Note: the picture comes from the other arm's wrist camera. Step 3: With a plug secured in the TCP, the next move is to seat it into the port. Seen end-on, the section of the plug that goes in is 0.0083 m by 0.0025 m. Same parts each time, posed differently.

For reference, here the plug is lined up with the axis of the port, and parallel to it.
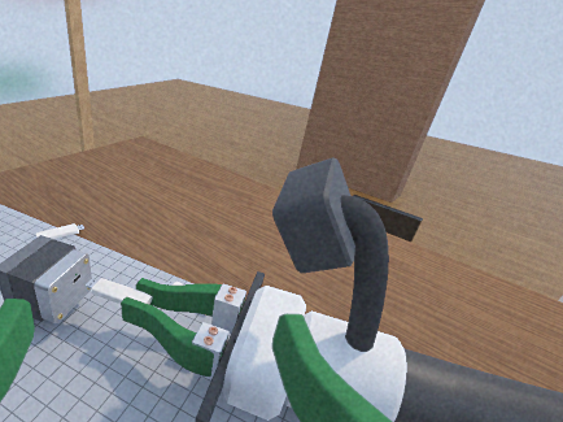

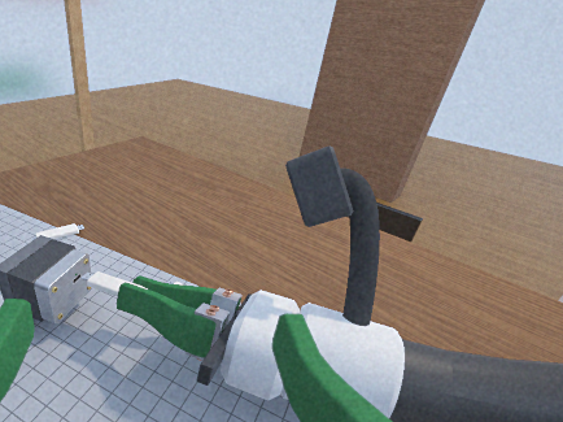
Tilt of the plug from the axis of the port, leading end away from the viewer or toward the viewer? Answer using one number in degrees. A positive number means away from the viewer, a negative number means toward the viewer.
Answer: 0
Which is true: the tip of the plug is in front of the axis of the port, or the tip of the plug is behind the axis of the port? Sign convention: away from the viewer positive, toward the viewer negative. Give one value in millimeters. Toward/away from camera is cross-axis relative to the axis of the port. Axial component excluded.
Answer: -3.9

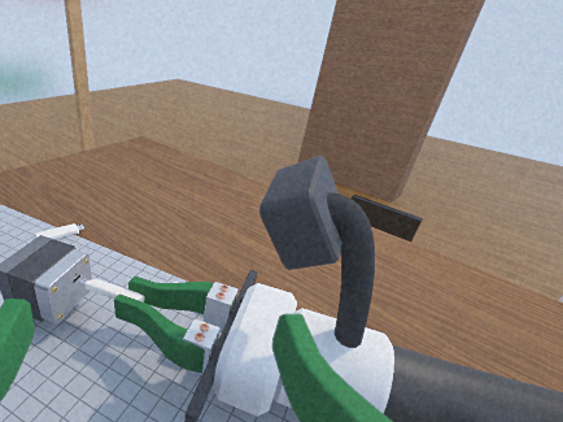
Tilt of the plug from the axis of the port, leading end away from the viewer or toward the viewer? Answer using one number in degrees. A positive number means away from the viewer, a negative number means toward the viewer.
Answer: 0
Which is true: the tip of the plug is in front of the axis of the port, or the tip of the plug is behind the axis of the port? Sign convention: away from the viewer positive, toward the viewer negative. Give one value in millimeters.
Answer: 0.0

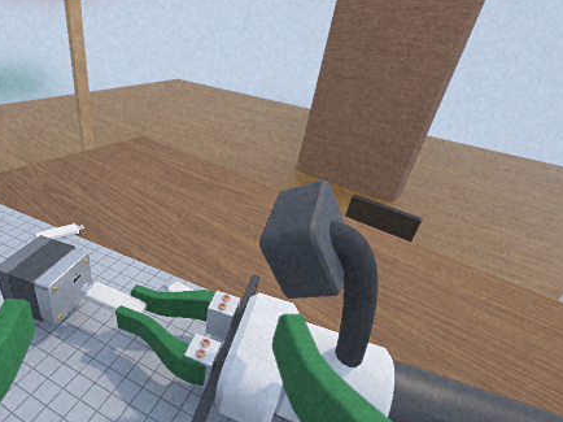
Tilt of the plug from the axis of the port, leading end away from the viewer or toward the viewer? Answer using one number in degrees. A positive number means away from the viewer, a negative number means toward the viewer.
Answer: -4

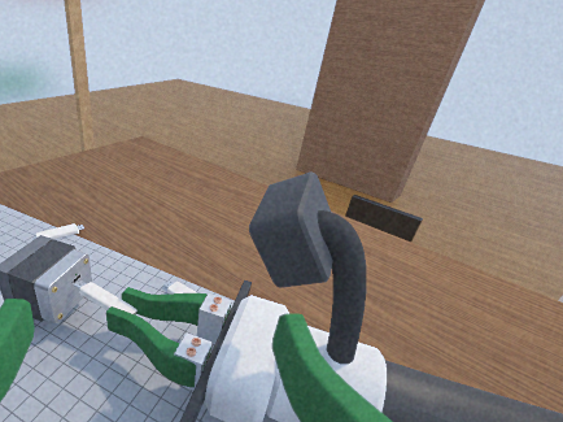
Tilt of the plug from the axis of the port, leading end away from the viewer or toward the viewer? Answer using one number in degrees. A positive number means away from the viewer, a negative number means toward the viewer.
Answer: -4
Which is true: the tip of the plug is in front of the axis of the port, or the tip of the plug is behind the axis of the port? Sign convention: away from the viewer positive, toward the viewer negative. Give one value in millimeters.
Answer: -3.1

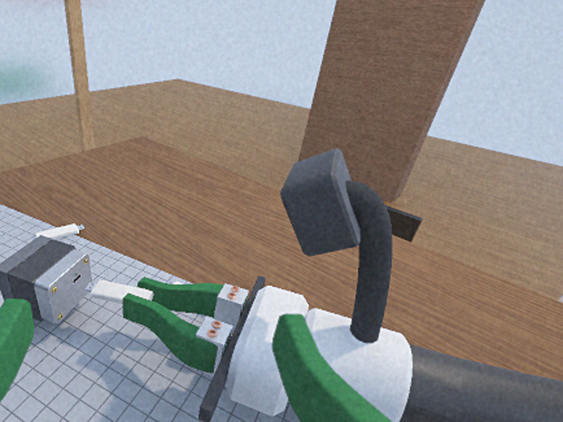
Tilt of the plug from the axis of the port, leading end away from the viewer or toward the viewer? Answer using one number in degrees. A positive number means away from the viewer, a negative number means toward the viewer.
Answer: 0
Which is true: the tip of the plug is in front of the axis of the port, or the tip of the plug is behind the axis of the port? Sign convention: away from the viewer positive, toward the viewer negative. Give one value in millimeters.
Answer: -2.2

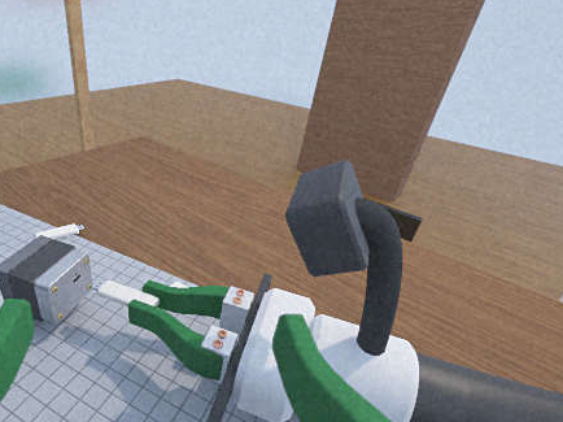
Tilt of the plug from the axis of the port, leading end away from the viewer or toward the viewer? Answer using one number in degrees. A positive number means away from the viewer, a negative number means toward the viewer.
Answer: 0
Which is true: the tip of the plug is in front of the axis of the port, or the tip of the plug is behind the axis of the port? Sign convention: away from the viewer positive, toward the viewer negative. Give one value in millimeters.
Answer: -0.1

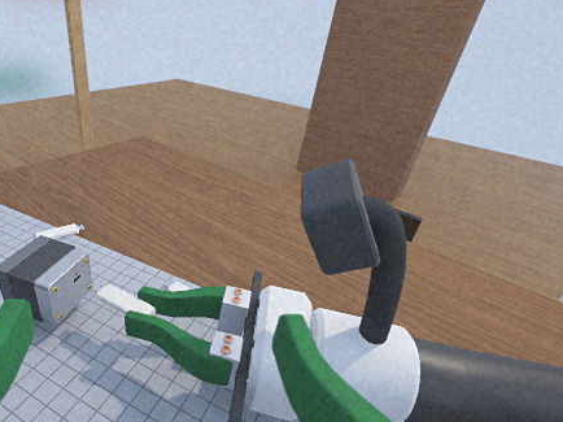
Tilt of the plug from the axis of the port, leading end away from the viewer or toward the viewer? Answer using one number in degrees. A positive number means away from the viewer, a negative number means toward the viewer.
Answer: 8
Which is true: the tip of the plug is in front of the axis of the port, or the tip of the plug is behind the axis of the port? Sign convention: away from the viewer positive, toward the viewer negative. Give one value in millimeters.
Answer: -1.9
